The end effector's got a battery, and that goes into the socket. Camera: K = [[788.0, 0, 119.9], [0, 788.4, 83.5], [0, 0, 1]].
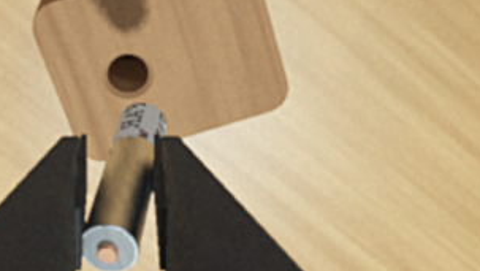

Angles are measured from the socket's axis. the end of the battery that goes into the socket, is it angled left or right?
right
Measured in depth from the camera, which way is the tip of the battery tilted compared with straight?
Toward the camera
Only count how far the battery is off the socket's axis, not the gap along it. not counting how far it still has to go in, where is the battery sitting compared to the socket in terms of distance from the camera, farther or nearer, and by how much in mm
nearer, 1 mm
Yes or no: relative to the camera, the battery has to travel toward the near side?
No
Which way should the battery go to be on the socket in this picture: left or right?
left
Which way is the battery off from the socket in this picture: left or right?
right
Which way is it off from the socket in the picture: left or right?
Right
